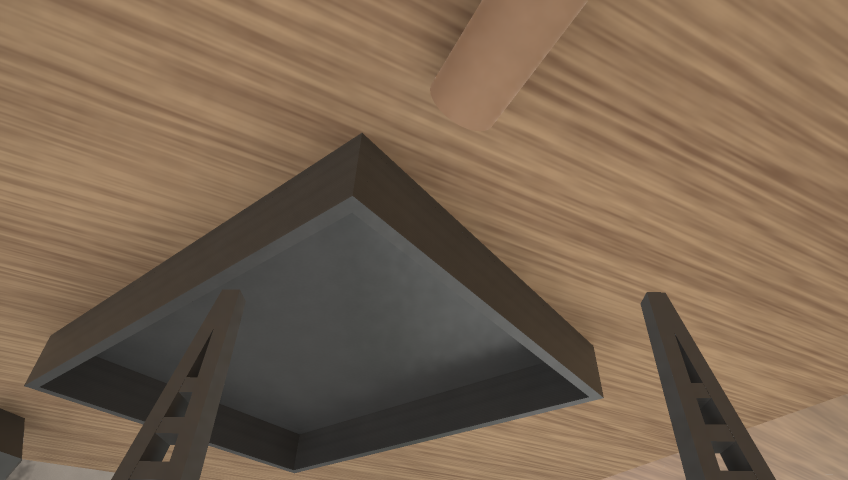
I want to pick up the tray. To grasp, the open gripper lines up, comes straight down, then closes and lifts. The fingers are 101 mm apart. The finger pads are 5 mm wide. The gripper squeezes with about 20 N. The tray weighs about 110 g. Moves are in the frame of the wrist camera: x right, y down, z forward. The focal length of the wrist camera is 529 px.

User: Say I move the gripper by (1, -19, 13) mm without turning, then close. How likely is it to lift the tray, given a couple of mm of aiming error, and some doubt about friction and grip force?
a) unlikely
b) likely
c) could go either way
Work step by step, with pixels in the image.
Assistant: Open fingertips: (260, 222) and (626, 223)
Their height above the table: 9 mm
Way in: a finger hits the tray at (247, 256).
Answer: a
